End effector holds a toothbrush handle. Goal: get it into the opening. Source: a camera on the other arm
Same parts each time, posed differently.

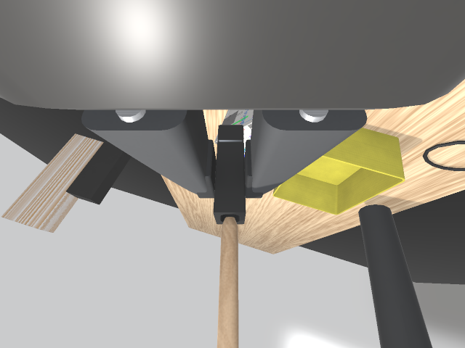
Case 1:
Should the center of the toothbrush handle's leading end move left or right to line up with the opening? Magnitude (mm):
0 mm
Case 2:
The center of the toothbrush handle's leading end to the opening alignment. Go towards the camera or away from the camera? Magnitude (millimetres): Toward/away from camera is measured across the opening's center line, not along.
0 mm
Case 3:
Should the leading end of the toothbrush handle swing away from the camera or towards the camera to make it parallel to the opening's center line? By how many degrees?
0°
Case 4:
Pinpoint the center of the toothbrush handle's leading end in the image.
(229, 219)
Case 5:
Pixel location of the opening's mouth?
(229, 218)

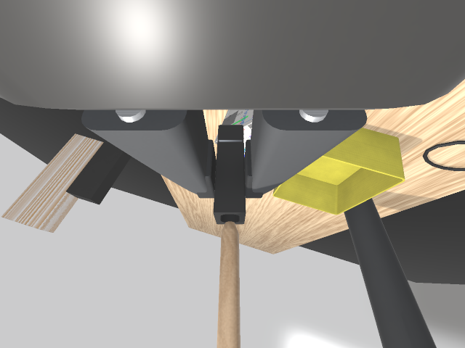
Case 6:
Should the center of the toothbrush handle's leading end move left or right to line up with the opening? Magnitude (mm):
0 mm
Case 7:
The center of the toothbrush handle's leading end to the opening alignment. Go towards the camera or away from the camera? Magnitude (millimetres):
towards, 3 mm
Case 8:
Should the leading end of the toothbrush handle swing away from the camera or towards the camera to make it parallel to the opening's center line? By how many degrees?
towards, 5°
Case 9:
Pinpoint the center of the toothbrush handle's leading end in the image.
(230, 224)
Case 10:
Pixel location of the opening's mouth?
(229, 218)

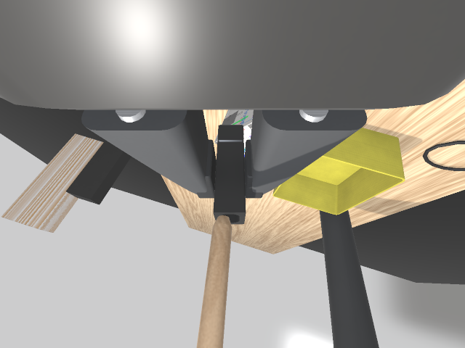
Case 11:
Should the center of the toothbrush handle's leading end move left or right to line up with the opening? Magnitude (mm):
right, 3 mm
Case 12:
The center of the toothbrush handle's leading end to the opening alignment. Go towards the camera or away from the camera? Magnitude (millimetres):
away, 10 mm
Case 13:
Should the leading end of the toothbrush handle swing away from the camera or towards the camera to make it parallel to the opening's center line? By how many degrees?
towards, 5°
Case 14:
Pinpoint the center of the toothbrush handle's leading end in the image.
(223, 218)
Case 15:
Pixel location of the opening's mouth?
(229, 218)

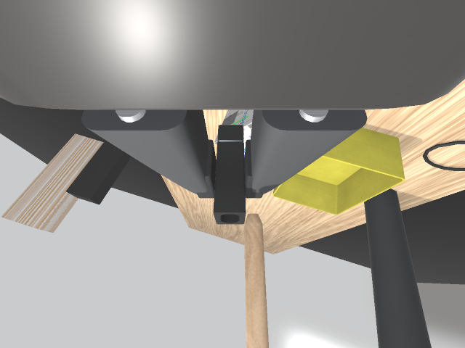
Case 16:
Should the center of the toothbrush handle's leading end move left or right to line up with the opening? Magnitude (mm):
left, 10 mm
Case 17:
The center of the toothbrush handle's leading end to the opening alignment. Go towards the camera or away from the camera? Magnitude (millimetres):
away, 7 mm
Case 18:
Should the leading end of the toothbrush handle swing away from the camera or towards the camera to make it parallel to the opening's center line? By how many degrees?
away, 8°
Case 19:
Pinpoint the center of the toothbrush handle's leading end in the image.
(252, 214)
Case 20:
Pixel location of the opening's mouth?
(229, 218)

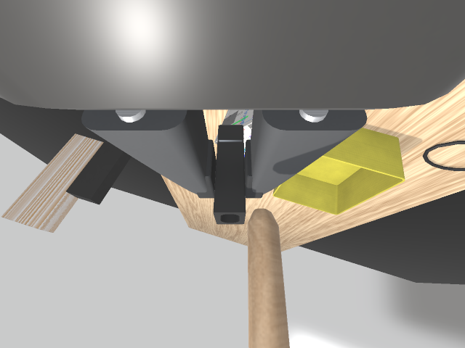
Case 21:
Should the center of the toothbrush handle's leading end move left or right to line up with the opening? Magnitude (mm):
left, 12 mm
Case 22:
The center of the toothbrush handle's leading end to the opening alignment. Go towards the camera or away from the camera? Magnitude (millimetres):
away, 26 mm
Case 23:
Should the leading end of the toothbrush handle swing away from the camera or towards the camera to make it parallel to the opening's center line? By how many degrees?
towards, 1°
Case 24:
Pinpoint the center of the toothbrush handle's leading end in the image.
(262, 212)
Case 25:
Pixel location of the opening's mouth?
(229, 218)

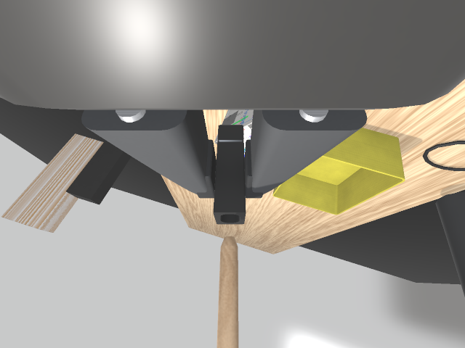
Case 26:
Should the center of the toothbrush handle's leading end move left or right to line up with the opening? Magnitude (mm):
0 mm
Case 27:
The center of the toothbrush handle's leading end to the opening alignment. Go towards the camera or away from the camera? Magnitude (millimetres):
0 mm
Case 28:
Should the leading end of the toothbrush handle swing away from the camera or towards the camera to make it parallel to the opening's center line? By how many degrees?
0°
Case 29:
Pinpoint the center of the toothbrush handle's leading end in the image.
(229, 238)
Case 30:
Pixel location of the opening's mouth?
(229, 218)
